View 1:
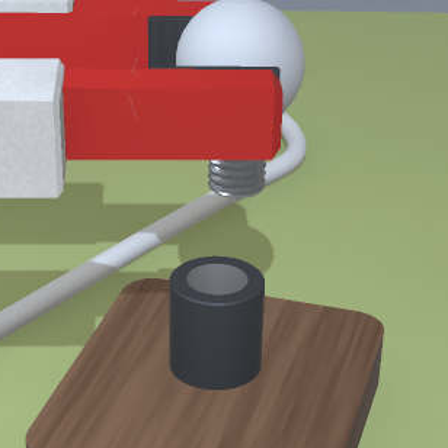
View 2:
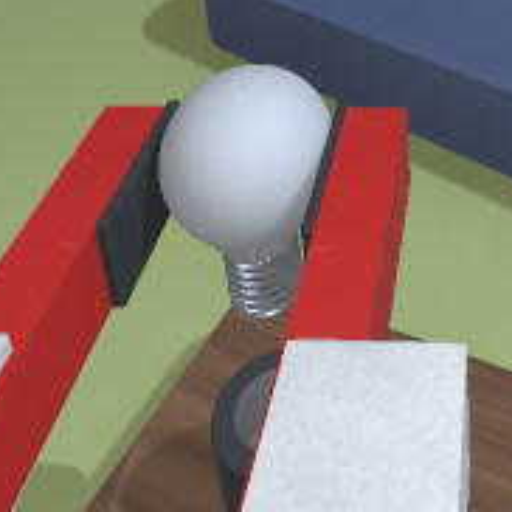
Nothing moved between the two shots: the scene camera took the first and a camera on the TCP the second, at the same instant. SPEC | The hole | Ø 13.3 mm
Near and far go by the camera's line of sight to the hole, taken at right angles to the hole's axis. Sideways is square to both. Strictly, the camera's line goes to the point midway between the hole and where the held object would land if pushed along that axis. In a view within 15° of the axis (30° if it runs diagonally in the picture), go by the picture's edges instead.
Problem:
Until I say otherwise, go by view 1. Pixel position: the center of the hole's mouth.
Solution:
(217, 279)
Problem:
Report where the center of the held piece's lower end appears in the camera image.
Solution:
(236, 186)
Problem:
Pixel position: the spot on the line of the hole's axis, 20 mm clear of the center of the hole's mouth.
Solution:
(219, 196)
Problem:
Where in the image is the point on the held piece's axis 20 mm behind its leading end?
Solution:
(239, 96)
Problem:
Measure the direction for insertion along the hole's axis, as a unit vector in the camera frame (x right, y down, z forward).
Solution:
[-0.03, 0.83, 0.55]
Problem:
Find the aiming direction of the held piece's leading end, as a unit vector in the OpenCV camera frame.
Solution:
[-0.03, 0.83, 0.55]
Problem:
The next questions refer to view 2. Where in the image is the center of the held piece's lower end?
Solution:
(267, 287)
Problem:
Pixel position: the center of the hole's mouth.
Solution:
(275, 406)
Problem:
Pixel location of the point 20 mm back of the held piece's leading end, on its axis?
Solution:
(254, 189)
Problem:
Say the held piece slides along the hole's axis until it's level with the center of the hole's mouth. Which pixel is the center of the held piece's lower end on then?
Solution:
(280, 385)
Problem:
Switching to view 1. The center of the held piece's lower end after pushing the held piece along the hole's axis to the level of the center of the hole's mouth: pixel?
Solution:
(233, 278)
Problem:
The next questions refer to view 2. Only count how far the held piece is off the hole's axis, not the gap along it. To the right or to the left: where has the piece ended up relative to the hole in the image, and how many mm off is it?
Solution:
To the right, 1.3 mm
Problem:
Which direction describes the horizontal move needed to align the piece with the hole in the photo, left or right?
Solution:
Left
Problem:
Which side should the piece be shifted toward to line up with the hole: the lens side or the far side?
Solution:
the lens side
